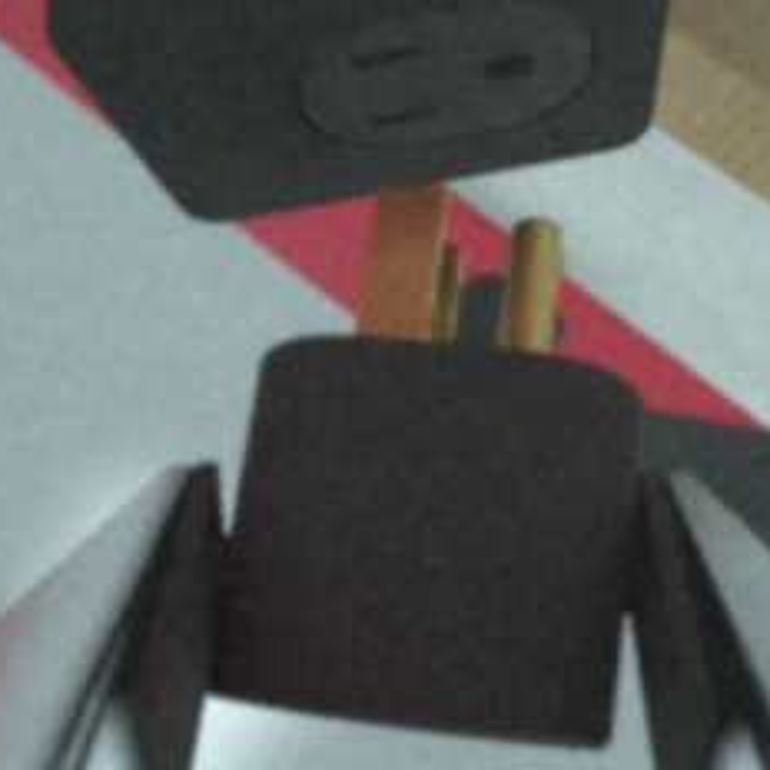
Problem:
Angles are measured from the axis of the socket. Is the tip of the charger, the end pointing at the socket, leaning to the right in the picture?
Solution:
Yes
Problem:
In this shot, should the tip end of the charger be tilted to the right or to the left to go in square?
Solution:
It should be tilted to the left.
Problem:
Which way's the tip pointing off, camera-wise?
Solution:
Away from the camera.
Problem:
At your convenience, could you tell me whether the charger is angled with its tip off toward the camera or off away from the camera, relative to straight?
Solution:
Away
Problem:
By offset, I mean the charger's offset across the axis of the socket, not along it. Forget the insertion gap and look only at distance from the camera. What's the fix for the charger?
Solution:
Move it toward the camera.
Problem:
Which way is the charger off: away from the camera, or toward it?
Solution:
away
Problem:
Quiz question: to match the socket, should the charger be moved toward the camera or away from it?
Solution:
Toward it
